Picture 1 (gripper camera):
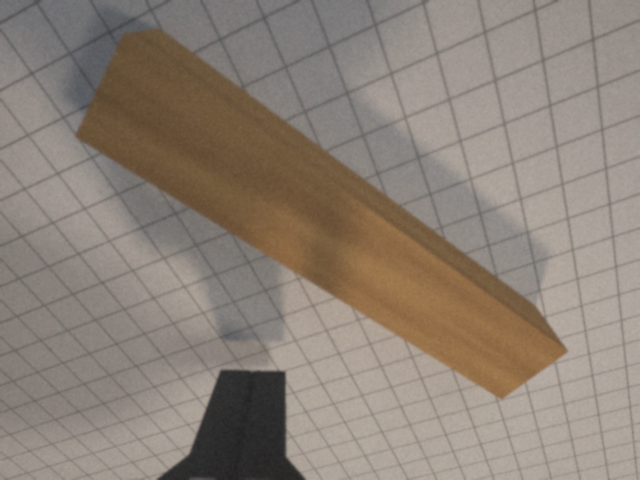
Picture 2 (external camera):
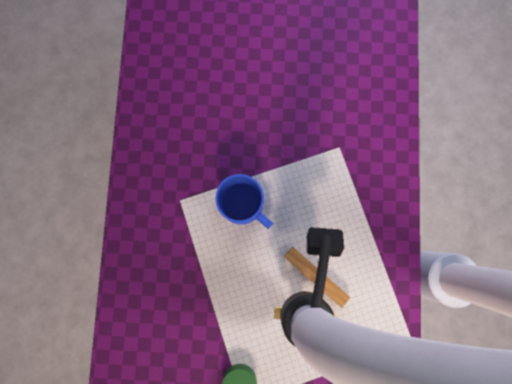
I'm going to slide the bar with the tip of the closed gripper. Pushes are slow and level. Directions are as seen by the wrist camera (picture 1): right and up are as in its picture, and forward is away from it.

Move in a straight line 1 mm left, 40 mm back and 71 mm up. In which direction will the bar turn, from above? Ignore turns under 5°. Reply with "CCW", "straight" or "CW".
CW

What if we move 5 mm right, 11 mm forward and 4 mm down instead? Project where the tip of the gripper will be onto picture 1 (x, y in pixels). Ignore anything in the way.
(275, 382)
